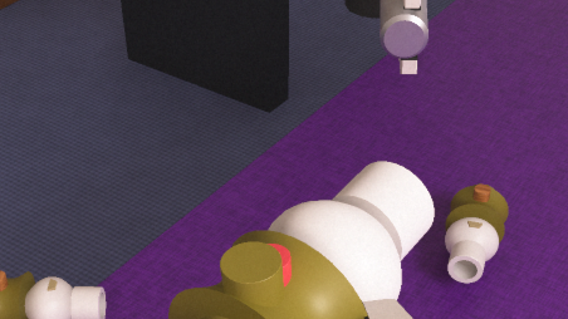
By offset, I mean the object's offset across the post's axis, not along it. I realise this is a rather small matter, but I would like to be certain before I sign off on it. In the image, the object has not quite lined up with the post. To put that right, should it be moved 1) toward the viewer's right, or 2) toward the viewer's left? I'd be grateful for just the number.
1

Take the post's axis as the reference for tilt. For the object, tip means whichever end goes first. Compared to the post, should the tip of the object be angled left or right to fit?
Left.

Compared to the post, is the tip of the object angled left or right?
Right.

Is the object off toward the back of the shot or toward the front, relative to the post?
Toward the back
